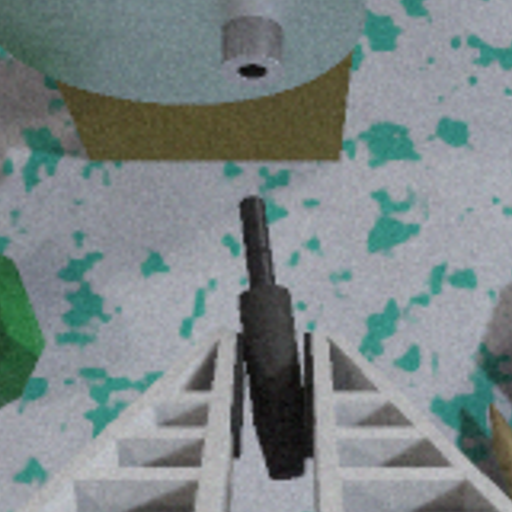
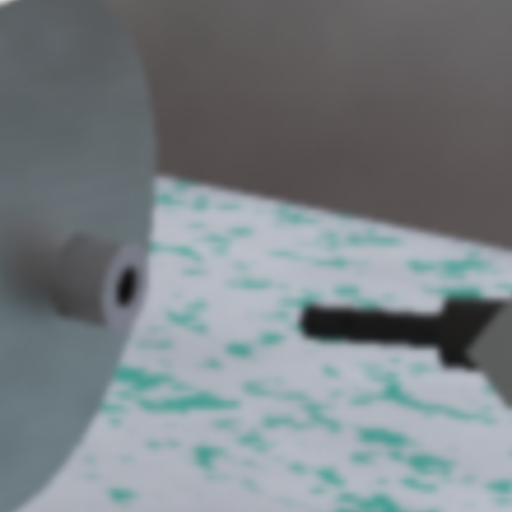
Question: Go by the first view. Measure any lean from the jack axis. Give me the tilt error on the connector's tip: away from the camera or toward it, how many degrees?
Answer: Away from the camera, 6°
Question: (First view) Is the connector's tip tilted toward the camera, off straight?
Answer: No.
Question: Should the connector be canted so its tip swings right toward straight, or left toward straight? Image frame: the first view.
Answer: Right
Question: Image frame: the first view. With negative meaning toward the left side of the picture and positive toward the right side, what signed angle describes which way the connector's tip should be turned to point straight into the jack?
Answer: +7°
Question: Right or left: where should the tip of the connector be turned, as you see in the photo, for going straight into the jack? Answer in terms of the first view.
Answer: right
